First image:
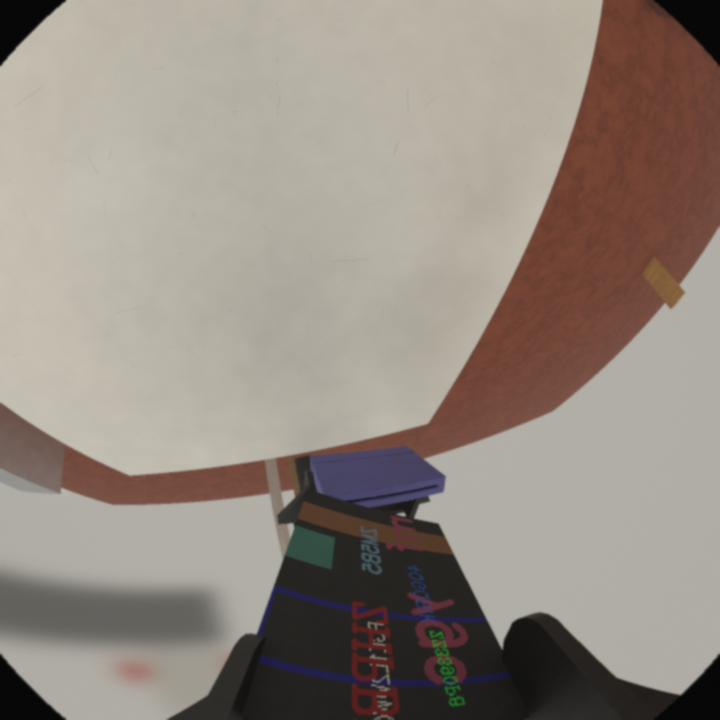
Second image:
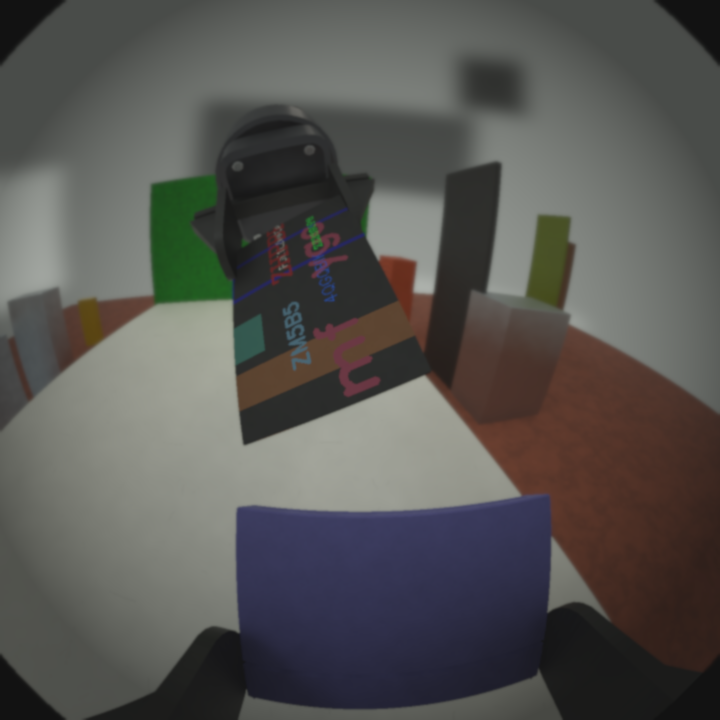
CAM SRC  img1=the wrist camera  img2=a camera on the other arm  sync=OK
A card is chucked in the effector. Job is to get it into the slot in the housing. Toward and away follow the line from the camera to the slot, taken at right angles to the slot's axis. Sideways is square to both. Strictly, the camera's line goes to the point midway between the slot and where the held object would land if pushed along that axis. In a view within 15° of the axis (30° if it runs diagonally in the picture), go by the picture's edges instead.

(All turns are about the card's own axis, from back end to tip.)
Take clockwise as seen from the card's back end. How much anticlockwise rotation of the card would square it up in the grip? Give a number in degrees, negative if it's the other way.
+18.6
